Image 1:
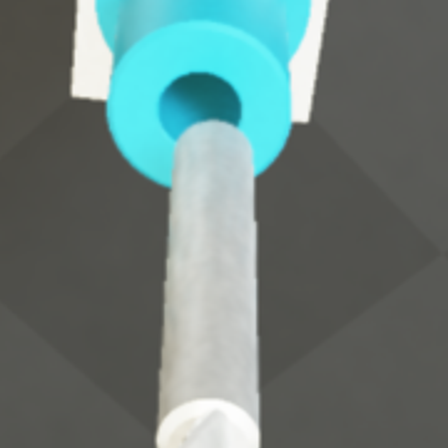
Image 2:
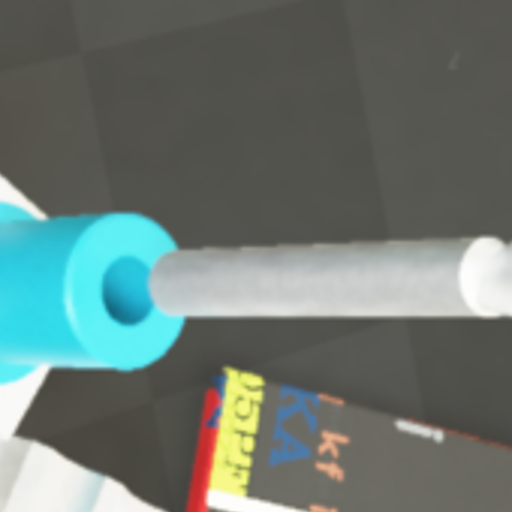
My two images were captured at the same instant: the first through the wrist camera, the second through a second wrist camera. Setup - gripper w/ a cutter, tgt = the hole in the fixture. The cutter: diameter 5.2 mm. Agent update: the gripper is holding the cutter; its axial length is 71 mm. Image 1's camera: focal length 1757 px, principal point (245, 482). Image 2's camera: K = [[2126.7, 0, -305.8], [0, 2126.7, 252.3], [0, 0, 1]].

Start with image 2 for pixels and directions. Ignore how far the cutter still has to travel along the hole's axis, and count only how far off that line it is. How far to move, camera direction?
0.8 mm away from the camera.
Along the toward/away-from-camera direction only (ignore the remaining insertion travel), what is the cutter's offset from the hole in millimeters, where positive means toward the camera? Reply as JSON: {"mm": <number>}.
{"mm": 0.8}
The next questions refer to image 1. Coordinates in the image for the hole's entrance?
(199, 112)
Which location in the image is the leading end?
(213, 153)
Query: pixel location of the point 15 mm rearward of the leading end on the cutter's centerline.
(211, 273)
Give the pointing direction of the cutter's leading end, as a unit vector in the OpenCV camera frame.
[-0.01, -0.61, 0.79]
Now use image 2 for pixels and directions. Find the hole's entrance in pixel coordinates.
(130, 290)
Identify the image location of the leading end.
(170, 283)
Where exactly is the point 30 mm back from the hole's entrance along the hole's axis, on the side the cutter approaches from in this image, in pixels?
(411, 286)
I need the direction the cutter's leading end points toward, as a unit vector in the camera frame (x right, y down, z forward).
[-0.46, 0.03, 0.89]
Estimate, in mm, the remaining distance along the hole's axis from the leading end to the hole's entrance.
6.0 mm
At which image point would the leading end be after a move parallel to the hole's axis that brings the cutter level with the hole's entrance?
(122, 284)
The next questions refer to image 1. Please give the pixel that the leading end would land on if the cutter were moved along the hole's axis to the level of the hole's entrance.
(213, 112)
